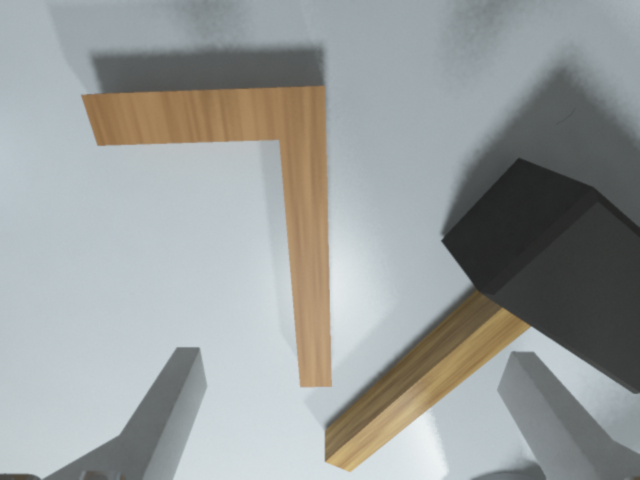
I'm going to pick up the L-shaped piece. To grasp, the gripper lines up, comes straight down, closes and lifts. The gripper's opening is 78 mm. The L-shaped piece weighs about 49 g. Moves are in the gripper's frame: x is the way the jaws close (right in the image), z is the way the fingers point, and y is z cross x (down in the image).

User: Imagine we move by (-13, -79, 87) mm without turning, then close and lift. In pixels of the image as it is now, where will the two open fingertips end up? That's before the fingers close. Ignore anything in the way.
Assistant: (213, 45) and (412, 49)

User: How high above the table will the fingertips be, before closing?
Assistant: 8 mm

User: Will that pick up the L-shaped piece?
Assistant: No.
